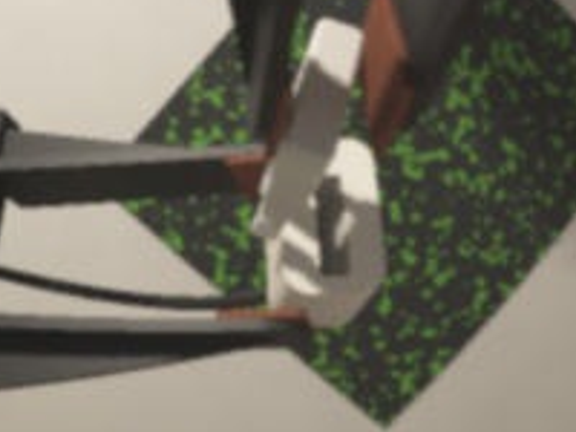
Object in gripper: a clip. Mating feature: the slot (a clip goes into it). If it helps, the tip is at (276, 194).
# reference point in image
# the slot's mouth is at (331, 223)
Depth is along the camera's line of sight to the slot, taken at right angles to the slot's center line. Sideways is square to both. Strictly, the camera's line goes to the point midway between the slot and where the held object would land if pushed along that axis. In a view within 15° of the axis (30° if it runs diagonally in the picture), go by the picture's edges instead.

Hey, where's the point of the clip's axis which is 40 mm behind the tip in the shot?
(319, 101)
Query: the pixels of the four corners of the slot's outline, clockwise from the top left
(312, 173), (341, 173), (351, 276), (320, 276)
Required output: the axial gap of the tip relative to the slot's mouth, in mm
1 mm
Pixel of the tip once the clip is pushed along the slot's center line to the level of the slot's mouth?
(276, 196)
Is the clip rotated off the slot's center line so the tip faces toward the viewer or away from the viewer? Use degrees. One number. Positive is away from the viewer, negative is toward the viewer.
1
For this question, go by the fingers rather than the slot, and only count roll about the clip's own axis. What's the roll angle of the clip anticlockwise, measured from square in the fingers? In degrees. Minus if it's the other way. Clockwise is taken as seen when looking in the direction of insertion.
-21
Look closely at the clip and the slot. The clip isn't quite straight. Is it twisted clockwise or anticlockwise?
clockwise
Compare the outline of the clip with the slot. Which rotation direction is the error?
Clockwise
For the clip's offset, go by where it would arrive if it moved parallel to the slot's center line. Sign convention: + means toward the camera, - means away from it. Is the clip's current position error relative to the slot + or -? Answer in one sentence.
The error is -.
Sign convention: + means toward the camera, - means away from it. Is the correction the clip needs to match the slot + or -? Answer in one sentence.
The correction is +.
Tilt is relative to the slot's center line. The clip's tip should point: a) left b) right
b
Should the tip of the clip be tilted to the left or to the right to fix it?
The tip should be tilted to the right.
